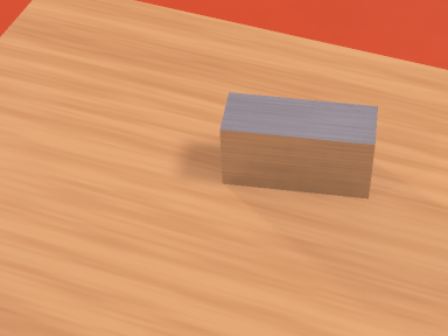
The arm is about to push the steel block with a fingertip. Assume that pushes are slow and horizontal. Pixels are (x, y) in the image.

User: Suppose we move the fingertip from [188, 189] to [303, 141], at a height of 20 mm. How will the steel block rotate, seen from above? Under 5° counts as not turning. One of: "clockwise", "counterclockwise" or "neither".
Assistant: clockwise
